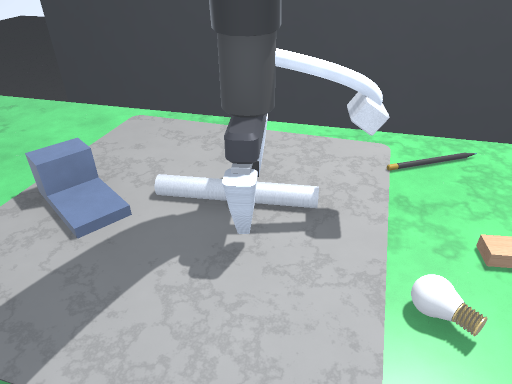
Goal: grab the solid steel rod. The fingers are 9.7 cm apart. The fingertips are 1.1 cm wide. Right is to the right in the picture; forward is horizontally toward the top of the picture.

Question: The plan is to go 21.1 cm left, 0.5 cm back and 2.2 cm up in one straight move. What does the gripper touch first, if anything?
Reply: The stepped block
